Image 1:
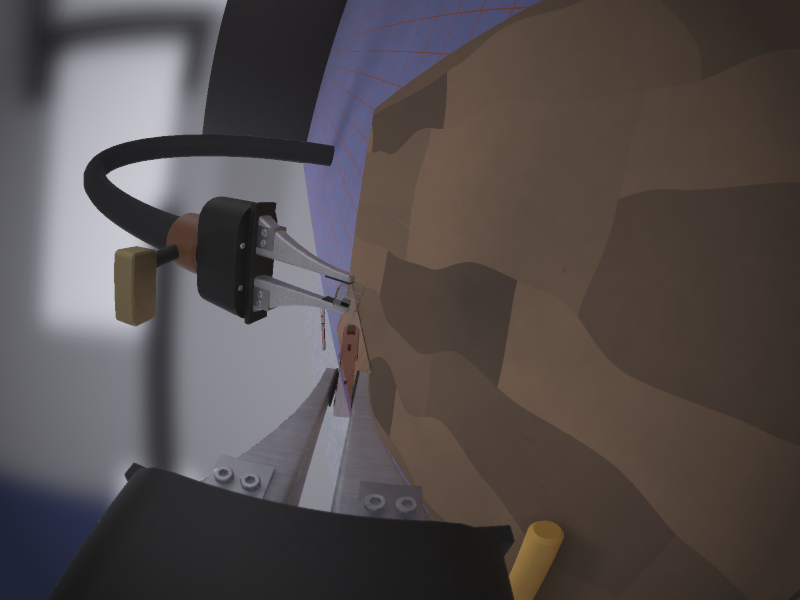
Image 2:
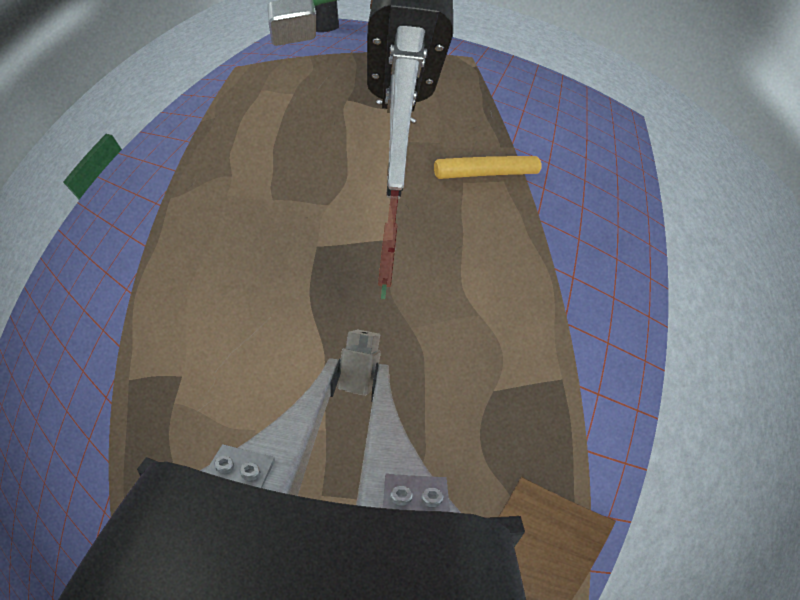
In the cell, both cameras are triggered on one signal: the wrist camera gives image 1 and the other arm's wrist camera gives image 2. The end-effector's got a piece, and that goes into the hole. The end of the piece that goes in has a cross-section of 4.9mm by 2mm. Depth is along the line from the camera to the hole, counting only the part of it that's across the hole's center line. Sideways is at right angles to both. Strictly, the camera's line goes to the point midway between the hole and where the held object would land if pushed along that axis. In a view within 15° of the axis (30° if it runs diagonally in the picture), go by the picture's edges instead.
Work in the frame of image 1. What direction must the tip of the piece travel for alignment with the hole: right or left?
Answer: left

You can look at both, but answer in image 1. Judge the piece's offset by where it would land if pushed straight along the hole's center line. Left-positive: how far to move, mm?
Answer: 9 mm

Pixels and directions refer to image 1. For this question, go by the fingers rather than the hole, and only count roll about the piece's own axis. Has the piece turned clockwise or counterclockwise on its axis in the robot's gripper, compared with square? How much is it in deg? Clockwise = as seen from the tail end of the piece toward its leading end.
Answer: Hard to tell from this view: somewhere between 5° clockwise and 26° counterclockwise. A closer look or another angle would help.

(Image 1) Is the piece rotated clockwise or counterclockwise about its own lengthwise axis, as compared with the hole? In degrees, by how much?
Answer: Can't tell exactly from this view: probably between 1° clockwise and 31° counterclockwise. A closer look or another angle would help.

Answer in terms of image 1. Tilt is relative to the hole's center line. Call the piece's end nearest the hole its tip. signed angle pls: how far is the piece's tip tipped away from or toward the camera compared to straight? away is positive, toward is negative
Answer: +5°

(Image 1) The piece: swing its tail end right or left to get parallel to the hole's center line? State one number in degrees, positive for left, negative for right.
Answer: 6

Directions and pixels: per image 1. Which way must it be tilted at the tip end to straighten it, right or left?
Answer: right

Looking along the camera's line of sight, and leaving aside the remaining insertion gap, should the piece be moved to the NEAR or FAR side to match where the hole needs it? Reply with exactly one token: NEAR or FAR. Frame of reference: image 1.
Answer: NEAR

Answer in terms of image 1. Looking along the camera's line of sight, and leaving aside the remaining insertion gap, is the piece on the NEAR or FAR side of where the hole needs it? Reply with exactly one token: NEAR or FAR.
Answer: FAR

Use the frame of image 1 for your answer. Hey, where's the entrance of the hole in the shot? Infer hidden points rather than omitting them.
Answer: (344,304)

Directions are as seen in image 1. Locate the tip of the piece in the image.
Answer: (351,325)

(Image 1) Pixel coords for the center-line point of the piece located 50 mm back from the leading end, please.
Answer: (346,371)

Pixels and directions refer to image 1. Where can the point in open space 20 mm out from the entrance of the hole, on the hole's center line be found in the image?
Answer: (338,318)

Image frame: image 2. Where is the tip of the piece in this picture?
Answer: (382,299)

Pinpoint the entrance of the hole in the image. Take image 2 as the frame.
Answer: (364,332)

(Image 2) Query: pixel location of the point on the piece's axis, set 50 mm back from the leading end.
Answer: (393,200)

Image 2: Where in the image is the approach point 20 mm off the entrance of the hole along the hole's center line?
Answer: (371,288)

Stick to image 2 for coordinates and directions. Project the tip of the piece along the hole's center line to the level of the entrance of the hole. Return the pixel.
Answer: (377,332)

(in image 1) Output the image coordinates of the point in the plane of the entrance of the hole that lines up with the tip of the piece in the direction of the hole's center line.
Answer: (356,314)

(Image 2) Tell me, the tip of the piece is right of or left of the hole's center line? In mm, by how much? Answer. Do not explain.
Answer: right, 6 mm

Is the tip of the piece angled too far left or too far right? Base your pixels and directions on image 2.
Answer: Too far right
